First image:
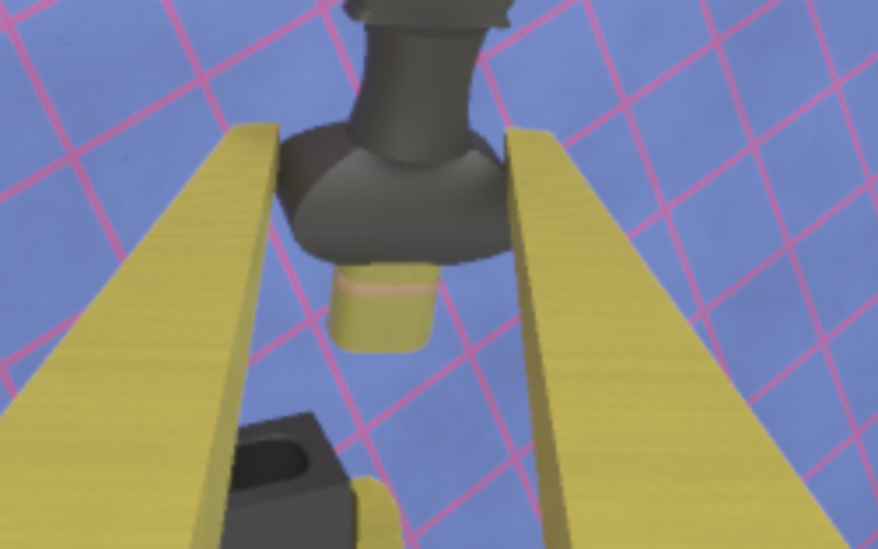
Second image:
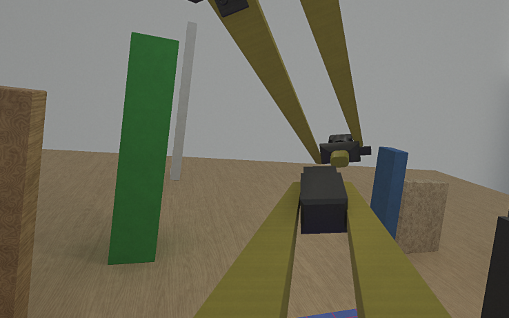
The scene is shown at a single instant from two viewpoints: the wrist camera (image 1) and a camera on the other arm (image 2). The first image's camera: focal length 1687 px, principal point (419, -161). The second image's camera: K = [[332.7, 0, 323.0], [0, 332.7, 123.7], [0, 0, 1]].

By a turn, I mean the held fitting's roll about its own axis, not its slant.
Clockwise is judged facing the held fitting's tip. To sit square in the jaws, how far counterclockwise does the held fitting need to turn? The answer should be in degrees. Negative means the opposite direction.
16
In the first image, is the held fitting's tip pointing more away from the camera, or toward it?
Away
